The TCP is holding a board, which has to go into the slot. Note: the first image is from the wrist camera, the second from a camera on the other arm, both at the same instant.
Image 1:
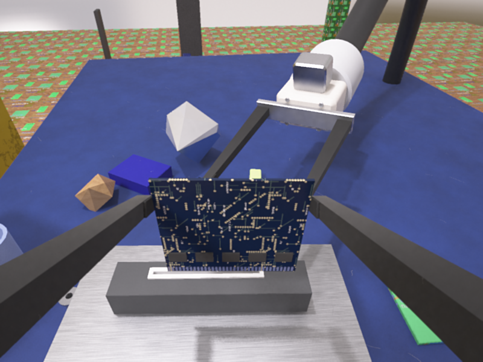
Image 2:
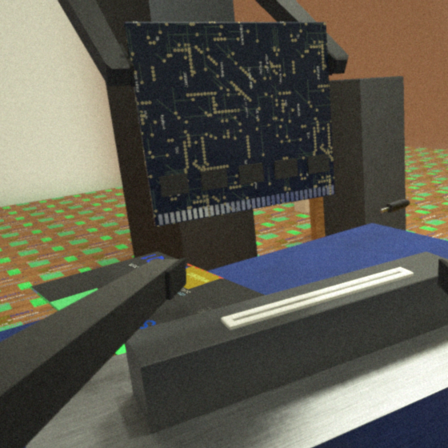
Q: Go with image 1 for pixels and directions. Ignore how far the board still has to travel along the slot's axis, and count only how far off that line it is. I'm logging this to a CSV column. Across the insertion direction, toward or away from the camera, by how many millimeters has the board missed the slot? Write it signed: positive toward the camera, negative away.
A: 21.8

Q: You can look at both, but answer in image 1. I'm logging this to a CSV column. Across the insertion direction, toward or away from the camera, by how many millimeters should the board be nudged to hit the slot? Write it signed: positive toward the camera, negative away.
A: -21.8

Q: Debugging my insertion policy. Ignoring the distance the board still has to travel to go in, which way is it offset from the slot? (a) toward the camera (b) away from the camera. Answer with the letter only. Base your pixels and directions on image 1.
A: a

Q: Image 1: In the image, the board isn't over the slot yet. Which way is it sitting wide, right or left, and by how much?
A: Right, 15.4 mm

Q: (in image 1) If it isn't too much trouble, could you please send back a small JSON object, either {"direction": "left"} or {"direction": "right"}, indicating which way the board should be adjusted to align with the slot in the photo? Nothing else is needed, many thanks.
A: {"direction": "left"}

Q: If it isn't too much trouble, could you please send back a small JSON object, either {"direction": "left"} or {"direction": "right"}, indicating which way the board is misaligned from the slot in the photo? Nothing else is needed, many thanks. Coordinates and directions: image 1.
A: {"direction": "right"}
